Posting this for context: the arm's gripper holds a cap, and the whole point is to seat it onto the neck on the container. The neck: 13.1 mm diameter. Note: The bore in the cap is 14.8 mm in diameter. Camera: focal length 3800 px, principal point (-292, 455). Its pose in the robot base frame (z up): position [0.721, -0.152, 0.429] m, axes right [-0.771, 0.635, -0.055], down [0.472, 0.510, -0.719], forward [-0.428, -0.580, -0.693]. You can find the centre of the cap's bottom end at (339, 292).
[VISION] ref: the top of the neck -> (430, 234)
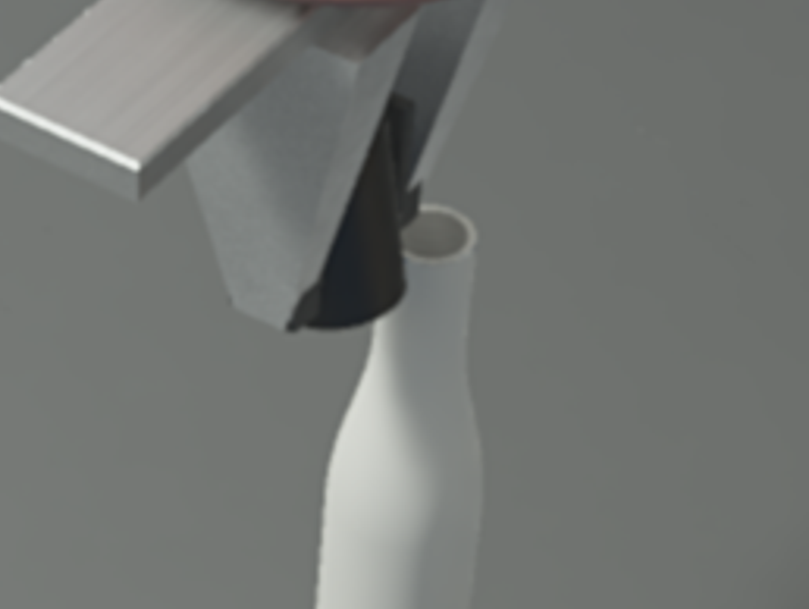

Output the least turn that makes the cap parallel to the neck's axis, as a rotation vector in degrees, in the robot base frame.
[-12, -2, 0]
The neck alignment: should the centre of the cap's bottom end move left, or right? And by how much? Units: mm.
Right, 12 mm
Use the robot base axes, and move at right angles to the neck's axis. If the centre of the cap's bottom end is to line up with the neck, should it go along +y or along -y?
-y
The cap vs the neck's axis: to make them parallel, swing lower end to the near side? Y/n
No
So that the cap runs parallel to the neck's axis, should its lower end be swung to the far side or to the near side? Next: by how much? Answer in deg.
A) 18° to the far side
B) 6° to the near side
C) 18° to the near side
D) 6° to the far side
D
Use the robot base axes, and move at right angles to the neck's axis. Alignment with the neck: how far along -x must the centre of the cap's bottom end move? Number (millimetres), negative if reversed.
20
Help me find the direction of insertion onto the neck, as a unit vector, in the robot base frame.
[0.00, 0.00, -1.00]
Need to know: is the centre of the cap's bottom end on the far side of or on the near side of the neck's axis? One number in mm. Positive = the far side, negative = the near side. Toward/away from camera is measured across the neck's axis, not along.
-16
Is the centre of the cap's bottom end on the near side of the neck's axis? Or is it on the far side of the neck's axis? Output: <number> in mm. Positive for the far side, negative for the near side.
-16
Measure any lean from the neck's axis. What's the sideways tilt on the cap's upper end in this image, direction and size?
Left, 10°
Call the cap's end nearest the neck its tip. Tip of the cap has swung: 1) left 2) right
2
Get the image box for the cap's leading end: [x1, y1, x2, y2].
[271, 254, 407, 332]
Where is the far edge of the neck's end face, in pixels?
(432, 204)
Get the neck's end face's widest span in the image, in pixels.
93 px
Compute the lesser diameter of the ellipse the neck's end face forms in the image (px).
60 px
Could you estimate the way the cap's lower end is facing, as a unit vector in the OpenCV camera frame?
[0.20, 0.79, 0.58]
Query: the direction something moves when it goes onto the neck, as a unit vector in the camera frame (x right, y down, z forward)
[0.06, 0.72, 0.69]
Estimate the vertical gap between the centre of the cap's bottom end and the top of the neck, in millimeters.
2 mm
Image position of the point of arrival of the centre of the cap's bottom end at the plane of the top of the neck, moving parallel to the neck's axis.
(338, 303)
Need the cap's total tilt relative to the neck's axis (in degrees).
12°
